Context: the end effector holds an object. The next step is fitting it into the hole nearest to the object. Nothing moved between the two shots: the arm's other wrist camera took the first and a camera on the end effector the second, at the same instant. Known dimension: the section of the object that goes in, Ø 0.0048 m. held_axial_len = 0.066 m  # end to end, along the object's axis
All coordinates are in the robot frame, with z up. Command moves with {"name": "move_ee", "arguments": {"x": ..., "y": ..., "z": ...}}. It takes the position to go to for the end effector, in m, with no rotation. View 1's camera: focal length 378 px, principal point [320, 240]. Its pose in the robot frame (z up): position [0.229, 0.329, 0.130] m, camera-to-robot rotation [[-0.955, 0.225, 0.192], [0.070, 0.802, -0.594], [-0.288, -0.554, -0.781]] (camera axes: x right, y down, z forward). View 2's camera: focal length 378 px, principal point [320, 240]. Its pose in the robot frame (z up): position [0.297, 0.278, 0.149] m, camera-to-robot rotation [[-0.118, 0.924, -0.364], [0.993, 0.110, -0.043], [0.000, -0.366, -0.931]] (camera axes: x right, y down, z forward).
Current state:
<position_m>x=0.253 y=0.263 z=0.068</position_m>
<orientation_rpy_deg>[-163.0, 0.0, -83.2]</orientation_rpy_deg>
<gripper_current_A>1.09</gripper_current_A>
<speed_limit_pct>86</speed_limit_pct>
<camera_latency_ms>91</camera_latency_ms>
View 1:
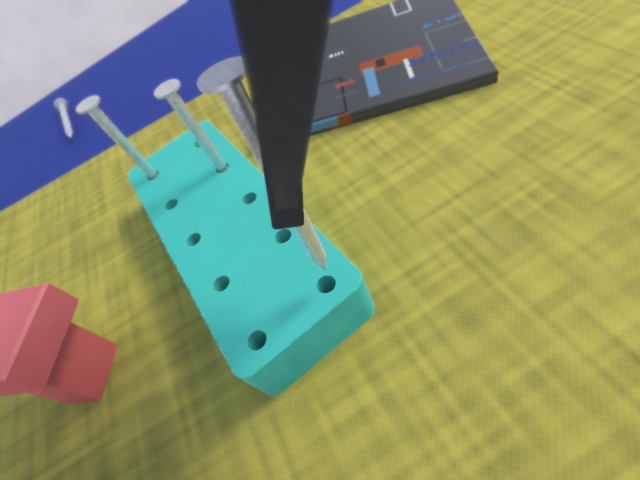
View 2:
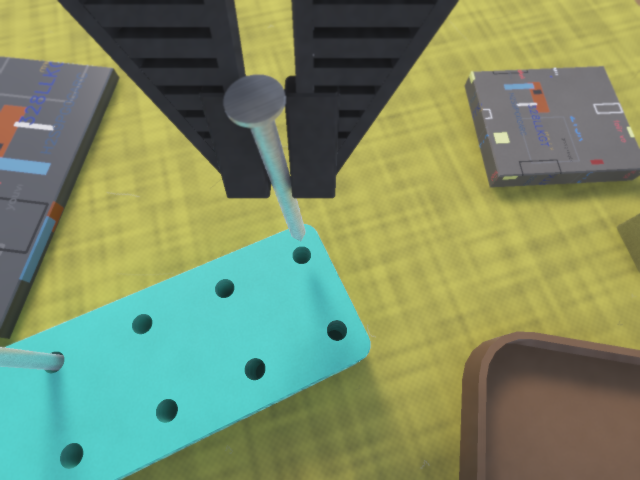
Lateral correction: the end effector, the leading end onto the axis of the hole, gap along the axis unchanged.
{"name": "move_ee", "arguments": {"x": 0.255, "y": 0.263, "z": 0.068}}
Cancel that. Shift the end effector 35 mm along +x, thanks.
{"name": "move_ee", "arguments": {"x": 0.288, "y": 0.263, "z": 0.068}}
